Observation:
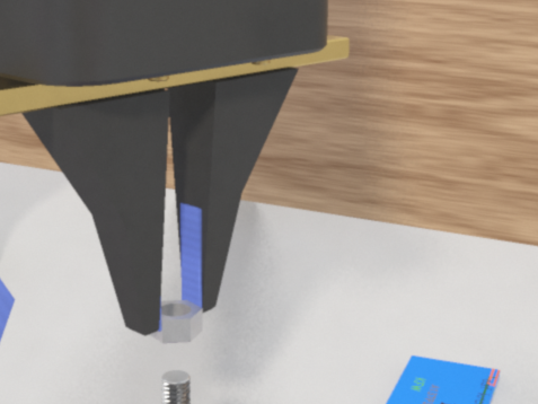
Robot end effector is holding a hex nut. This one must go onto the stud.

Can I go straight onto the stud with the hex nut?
Yes. It's lined up and straight, so push it straight on.

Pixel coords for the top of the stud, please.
(175,376)

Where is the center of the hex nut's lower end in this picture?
(175,333)

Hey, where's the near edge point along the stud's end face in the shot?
(175,382)

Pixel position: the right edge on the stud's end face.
(189,375)

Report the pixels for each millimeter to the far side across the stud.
1.7

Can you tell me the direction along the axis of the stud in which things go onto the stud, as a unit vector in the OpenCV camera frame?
[-0.02, 0.96, 0.29]

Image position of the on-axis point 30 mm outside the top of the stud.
(174,273)

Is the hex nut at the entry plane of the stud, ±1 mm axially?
no

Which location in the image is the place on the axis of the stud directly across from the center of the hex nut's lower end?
(175,333)

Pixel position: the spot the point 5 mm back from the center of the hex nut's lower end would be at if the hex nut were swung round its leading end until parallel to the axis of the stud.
(174,315)

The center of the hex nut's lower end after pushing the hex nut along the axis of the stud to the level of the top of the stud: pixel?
(175,376)

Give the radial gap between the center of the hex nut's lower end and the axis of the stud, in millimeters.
0 mm
